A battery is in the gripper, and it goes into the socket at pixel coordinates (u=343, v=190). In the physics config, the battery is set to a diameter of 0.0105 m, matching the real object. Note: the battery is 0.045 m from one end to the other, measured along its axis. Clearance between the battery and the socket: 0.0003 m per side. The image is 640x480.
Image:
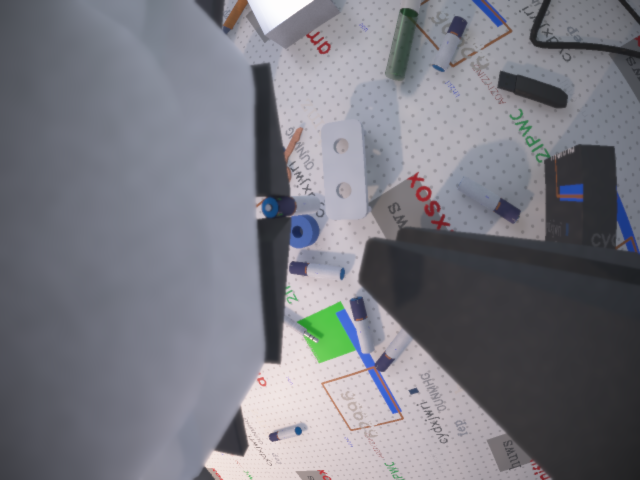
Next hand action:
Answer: Shift the battery 8.4 mm toward the top of the picture and 7.9 mm to the near side. Then slide it straight in.
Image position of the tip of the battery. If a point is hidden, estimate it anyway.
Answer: [312, 204]
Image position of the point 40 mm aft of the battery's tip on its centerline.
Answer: [274, 207]
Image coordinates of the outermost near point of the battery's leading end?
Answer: [320, 204]
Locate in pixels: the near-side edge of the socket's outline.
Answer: [351, 190]
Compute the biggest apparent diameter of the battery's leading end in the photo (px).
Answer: 17 px
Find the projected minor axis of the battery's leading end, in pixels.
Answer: 15 px
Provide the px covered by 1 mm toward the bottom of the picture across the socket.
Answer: 1.5
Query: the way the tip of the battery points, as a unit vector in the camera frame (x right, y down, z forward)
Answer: [0.44, -0.13, 0.89]
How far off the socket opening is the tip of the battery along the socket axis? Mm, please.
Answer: 29.8 mm
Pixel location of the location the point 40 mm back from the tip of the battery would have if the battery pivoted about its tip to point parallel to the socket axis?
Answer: [274, 207]
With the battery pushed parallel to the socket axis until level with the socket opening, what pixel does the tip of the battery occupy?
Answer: [333, 203]
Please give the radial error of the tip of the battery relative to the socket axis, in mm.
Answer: 11.5 mm
